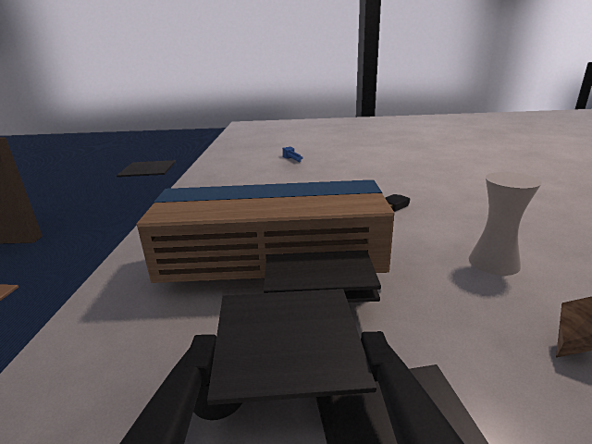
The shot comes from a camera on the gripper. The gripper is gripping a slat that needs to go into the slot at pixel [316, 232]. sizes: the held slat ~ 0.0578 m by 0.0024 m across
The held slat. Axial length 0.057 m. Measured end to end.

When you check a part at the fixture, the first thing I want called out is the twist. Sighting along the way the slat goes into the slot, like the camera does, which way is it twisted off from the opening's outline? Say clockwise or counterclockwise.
clockwise
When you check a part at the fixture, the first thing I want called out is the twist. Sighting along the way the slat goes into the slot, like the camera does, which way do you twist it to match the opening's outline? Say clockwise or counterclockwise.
counterclockwise
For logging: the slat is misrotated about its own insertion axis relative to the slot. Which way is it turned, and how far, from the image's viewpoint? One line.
clockwise 2 degrees
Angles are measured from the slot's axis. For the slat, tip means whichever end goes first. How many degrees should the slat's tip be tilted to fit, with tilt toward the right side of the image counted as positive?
4°
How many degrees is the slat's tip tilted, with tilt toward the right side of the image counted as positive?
-4°
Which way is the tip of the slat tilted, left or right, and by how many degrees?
Left, 4 degrees
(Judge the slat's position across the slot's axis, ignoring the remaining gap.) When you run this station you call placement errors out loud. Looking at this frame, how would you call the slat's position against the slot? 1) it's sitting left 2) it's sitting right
1
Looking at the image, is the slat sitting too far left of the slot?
Yes
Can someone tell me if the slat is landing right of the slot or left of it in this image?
It's landing left of it.
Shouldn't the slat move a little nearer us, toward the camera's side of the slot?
Yes
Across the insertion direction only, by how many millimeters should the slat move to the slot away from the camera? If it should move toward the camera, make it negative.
-12.6 mm
